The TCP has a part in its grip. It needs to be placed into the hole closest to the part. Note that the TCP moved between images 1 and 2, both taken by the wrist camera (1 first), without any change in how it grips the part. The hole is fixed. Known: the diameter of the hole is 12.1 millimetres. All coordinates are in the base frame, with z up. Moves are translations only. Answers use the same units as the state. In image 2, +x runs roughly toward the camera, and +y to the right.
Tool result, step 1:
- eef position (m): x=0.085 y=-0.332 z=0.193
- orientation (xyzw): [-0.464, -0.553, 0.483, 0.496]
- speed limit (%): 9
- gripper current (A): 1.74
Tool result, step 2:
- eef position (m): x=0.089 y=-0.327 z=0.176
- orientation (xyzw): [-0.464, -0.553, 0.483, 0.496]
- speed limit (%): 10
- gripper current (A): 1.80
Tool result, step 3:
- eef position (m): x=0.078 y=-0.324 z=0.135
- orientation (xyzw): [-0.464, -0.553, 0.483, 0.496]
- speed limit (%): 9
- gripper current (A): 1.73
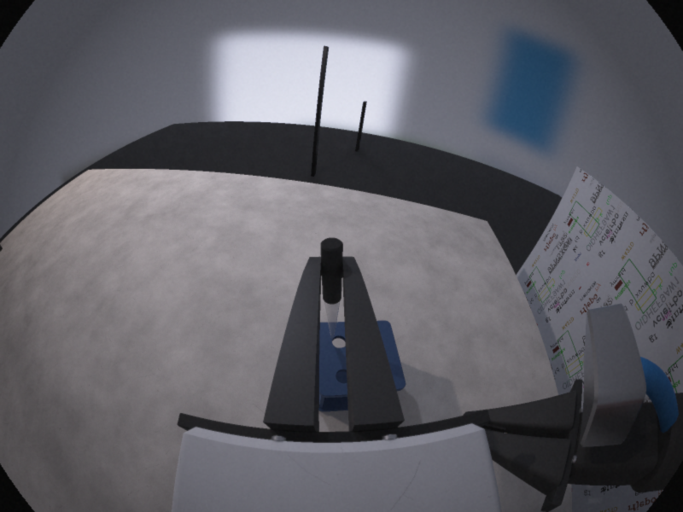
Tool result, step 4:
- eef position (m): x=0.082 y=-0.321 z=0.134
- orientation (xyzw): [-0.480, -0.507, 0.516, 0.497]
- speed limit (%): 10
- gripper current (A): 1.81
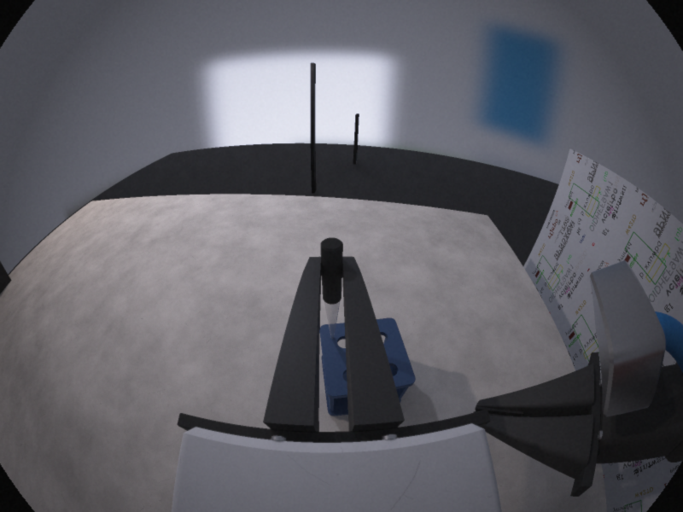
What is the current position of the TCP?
x=0.082 y=-0.321 z=0.134
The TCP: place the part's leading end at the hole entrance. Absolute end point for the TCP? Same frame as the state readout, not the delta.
x=0.086 y=-0.311 z=0.134
